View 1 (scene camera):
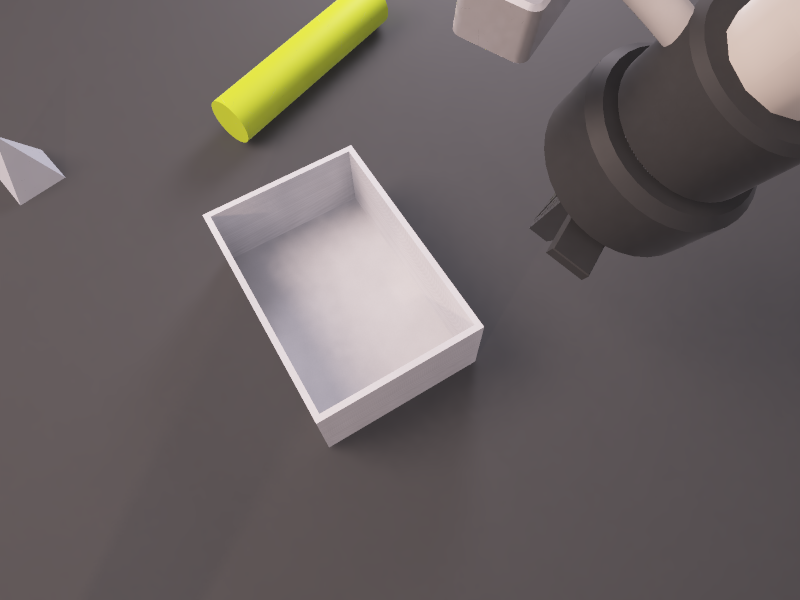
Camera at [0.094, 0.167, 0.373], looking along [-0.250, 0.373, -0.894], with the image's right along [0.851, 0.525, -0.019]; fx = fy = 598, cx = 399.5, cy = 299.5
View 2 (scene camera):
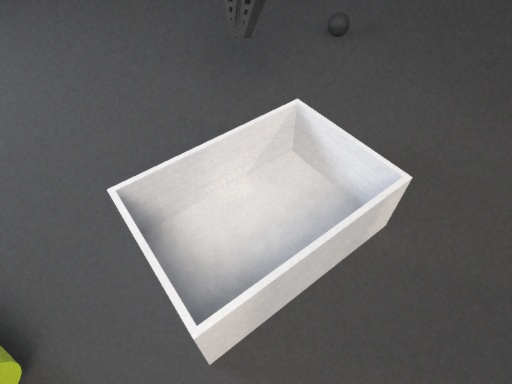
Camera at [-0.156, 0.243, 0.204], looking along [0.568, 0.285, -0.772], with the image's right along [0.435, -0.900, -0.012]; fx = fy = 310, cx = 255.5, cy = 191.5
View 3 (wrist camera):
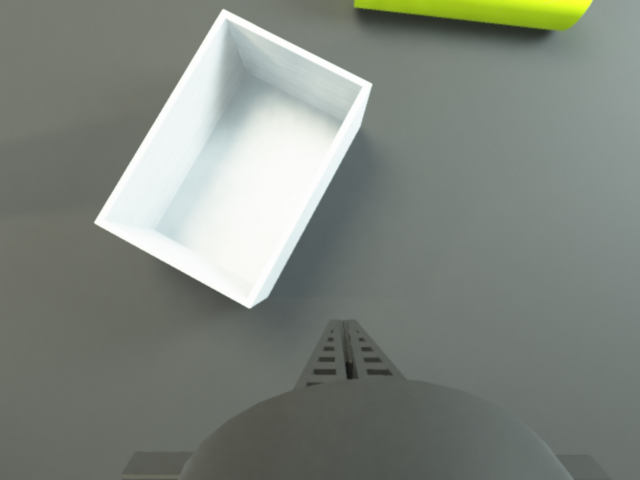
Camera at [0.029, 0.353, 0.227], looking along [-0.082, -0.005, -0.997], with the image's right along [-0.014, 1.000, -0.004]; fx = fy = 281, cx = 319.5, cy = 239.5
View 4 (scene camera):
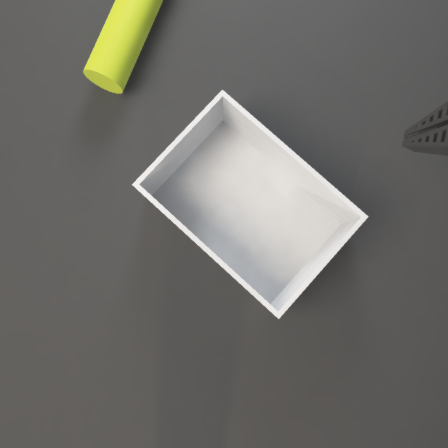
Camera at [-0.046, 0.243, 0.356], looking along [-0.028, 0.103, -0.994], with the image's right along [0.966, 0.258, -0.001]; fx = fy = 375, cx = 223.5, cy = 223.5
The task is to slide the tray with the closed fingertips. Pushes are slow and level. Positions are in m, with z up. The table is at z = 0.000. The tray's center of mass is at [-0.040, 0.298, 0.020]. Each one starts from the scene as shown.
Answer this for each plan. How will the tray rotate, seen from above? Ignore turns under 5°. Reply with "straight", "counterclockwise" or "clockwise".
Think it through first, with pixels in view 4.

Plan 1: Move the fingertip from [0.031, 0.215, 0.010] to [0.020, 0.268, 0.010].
Center of mass: [247, 207]
Path: [298, 316] to [301, 256]
Looking along the push, its line passes 0.053 m right of the center of mass.
Pushing on the right turns it counterclockwise.
Answer: counterclockwise

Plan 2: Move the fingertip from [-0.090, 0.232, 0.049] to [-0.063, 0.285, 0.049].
Center of mass: [247, 207]
Path: [168, 263] to [218, 210]
Looking along the push, its line passes 0.014 m left of the center of mass.
Pushing on the left turns it clockwise.
Answer: clockwise

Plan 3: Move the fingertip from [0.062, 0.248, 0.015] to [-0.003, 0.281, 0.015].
Center of mass: [247, 207]
Path: [341, 290] to [280, 236]
Looking along the push, its line passes 0.002 m right of the center of mass.
That leaves almost no lever to turn it.
Answer: straight

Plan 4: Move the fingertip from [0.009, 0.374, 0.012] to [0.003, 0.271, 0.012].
Center of mass: [247, 207]
Path: [316, 145] to [284, 248]
Looking along the push, its line passes 0.044 m left of the center of mass.
Pushing on the left turns it clockwise.
Answer: clockwise

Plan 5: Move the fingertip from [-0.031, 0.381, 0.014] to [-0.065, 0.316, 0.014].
Center of mass: [247, 207]
Path: [277, 127] to [225, 182]
Looking along the push, its line passes 0.030 m right of the center of mass.
Pushing on the right turns it counterclockwise.
Answer: counterclockwise

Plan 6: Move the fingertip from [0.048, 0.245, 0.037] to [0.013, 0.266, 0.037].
Center of mass: [247, 207]
Path: [332, 290] to [298, 255]
The line of the push goes through the center of mass.
That leaves almost no lever to turn it.
Answer: straight

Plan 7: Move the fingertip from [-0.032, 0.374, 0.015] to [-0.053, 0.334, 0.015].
Center of mass: [247, 207]
Path: [275, 132] to [242, 167]
Looking along the push, its line passes 0.028 m right of the center of mass.
Pushing on the right turns it counterclockwise.
Answer: counterclockwise

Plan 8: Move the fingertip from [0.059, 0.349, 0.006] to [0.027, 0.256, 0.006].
Center of mass: [247, 207]
Path: [360, 184] to [303, 271]
Looking along the push, its line passes 0.077 m left of the center of mass.
Pushing on the left turns it clockwise.
Answer: clockwise
